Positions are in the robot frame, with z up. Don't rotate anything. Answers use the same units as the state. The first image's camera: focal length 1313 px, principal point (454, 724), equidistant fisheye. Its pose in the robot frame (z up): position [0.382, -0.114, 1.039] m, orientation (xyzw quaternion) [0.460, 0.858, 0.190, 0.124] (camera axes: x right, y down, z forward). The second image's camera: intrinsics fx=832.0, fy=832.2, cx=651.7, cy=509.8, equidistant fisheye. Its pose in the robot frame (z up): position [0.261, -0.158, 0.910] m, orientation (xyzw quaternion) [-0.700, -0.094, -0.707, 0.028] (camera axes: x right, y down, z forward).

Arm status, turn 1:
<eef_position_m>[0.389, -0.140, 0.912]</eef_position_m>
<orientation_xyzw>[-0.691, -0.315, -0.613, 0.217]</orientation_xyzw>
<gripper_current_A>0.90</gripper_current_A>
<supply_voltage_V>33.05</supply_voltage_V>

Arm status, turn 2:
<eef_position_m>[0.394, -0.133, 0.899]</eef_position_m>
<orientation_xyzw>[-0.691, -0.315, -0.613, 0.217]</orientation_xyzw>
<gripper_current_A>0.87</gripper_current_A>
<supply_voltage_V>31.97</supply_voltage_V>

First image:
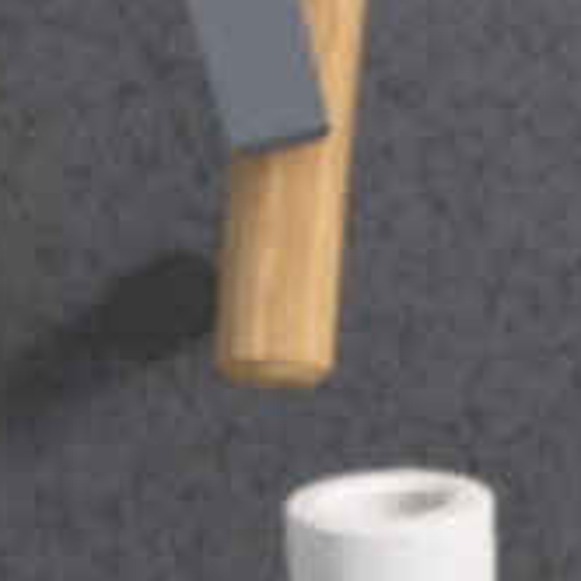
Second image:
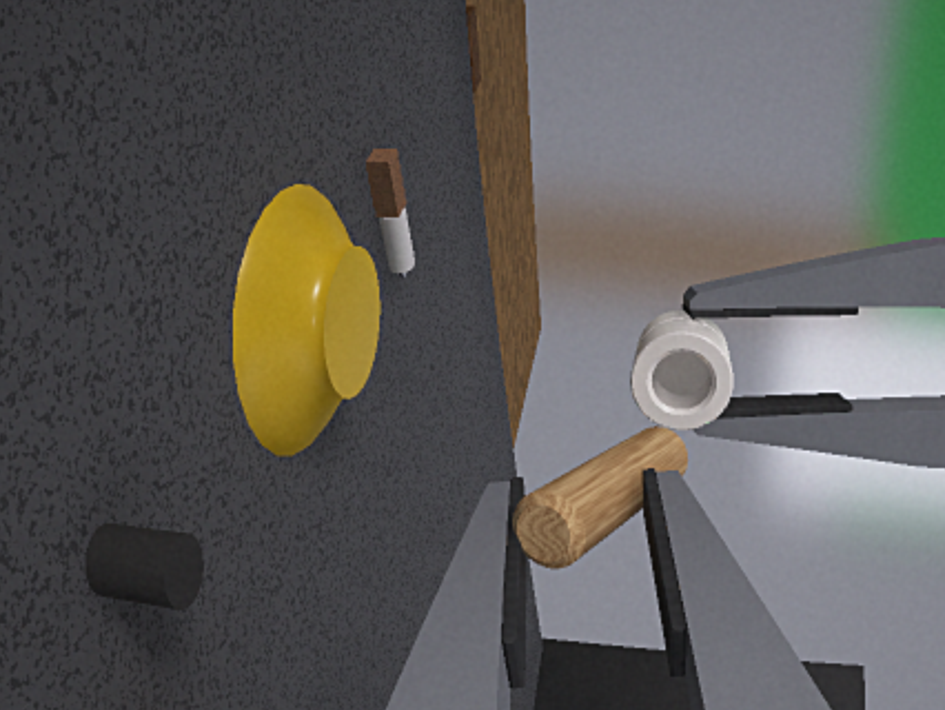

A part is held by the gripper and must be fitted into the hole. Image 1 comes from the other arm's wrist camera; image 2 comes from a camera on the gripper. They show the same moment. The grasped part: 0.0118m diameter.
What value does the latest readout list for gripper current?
0.87 A

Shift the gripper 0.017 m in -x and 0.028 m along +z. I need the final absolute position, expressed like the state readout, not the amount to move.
[0.377, -0.133, 0.927]
